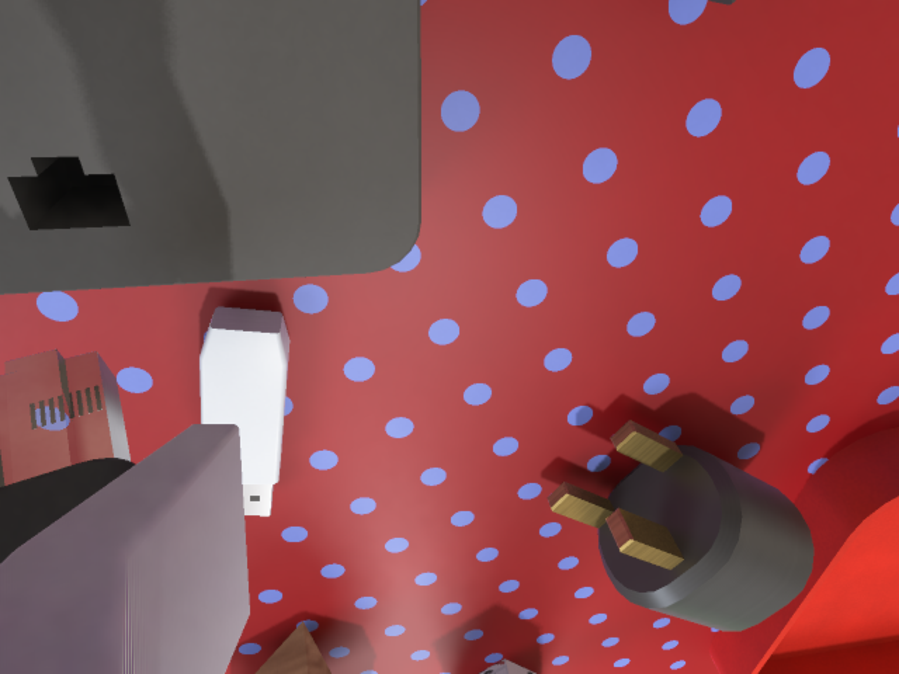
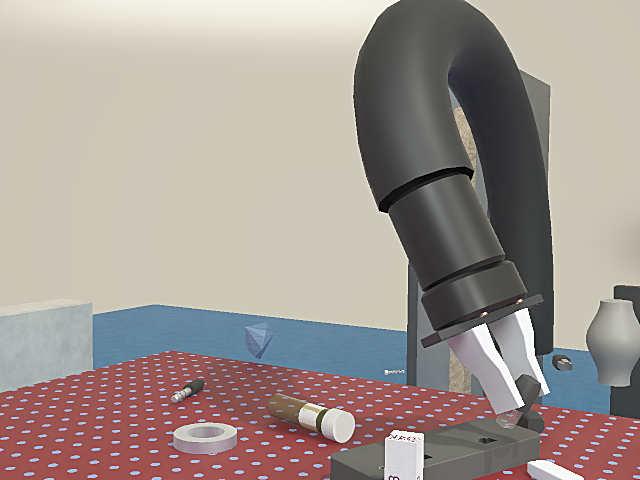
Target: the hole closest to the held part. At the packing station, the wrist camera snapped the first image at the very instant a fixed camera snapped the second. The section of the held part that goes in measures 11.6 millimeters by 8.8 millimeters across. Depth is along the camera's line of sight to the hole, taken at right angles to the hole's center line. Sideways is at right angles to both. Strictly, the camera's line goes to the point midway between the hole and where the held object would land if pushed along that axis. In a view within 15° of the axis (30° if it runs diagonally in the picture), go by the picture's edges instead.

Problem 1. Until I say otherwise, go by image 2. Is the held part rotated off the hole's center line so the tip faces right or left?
left
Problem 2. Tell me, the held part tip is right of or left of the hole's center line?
right
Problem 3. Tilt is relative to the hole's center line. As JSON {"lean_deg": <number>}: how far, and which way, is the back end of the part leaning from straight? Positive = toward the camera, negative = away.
{"lean_deg": 3}
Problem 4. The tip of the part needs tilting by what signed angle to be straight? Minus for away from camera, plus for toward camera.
+3°
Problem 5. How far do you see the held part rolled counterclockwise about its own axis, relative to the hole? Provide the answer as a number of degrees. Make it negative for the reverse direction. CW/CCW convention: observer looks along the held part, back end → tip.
0
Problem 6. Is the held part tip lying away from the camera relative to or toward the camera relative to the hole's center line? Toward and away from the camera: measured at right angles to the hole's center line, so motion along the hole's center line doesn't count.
toward
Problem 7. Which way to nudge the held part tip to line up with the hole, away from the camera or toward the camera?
away
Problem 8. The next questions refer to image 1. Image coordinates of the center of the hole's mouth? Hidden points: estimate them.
(71, 202)
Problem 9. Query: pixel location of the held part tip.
(52, 378)
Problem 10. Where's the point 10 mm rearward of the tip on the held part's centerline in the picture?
(61, 453)
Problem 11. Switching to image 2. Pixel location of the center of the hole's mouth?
(487, 440)
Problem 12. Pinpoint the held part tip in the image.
(504, 425)
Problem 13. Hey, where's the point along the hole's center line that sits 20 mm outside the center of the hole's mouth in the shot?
(488, 410)
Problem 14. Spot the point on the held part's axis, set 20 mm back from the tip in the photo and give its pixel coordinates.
(519, 399)
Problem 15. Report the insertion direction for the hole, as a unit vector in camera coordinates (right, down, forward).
[-0.01, 1.00, 0.06]
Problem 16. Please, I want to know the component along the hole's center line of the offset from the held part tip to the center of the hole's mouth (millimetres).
15
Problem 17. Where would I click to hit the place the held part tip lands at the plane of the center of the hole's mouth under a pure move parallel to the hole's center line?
(503, 448)
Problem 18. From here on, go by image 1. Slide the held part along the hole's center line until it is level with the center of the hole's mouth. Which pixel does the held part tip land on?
(93, 310)
